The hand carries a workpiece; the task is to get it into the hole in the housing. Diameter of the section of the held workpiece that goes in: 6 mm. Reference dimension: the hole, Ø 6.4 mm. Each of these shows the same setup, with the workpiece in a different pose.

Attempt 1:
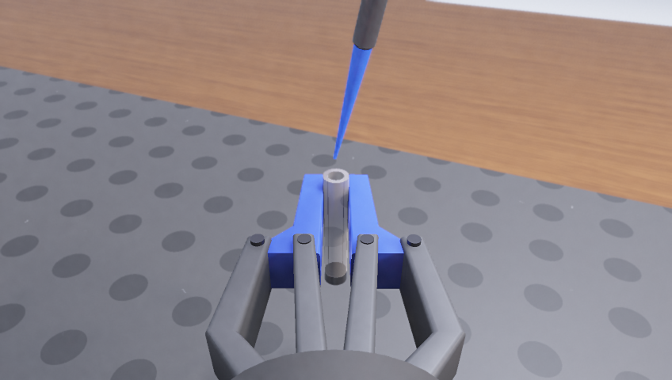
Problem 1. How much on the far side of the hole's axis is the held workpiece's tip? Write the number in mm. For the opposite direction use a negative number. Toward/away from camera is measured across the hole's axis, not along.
6.5
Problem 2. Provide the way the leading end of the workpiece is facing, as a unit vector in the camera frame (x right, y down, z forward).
[-0.19, 0.69, 0.70]

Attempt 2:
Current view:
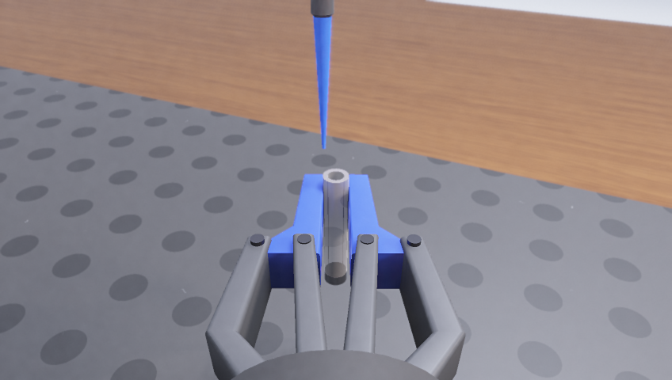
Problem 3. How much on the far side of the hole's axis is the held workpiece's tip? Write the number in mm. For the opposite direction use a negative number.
6.2
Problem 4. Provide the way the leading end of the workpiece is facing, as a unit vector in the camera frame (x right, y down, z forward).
[-0.01, 0.85, 0.53]

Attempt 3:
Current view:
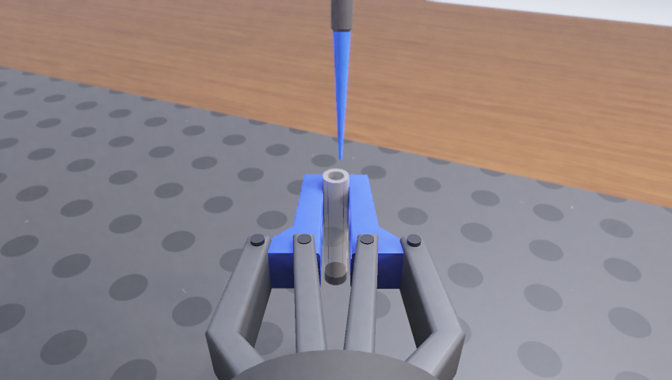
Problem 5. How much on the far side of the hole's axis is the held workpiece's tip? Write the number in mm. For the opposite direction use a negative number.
8.3
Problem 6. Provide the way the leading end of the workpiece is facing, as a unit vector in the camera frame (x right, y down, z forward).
[-0.01, 0.90, 0.44]

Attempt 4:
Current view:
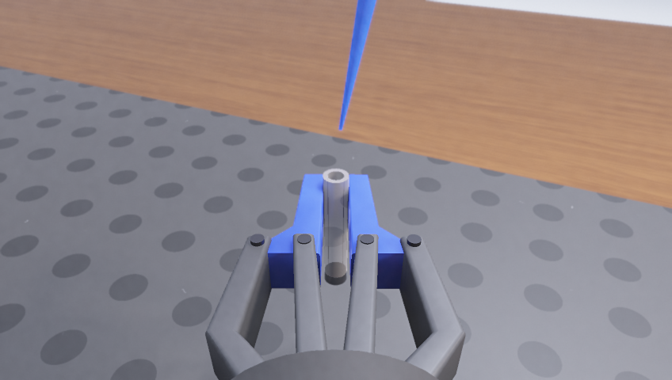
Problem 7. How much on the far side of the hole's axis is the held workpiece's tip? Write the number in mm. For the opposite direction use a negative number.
-2.4
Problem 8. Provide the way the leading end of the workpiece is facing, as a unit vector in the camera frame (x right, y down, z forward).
[-0.18, 0.85, 0.49]

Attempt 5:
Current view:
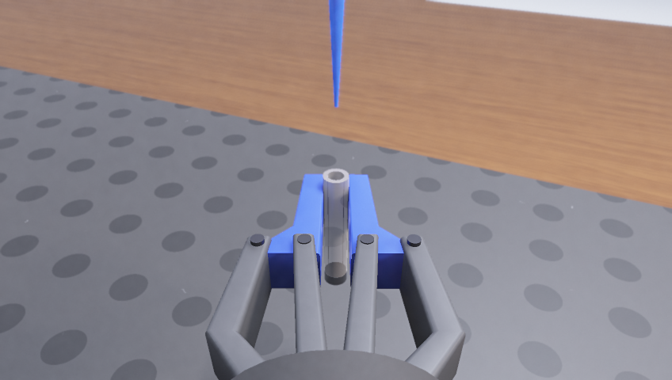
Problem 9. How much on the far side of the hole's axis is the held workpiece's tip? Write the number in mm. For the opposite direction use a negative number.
0.0
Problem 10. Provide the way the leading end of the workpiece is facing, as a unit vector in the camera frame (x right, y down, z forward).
[0.00, 0.83, 0.56]

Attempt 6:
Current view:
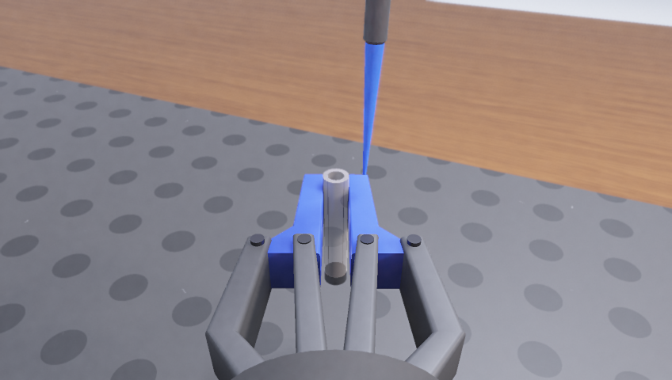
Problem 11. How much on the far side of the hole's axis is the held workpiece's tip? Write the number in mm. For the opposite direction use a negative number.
-3.9
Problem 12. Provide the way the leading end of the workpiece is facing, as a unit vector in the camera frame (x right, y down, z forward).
[-0.03, 0.84, 0.55]

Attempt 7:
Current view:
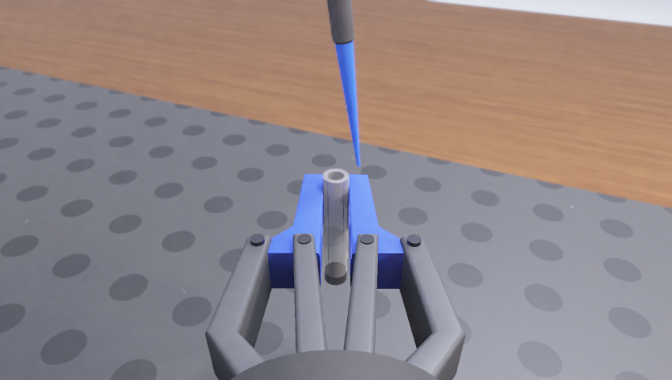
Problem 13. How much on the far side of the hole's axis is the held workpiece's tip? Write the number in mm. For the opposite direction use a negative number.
5.5
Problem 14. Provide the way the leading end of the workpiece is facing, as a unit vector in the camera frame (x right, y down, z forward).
[0.13, 0.83, 0.55]

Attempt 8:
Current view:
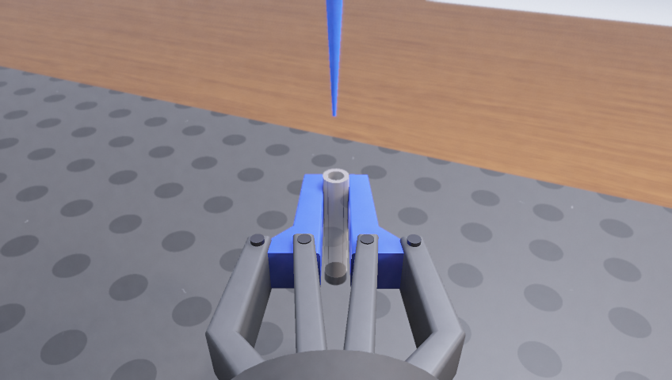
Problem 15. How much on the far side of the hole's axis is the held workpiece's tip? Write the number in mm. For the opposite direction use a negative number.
3.8
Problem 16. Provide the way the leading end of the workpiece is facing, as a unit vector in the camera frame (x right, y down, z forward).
[0.00, 0.83, 0.56]
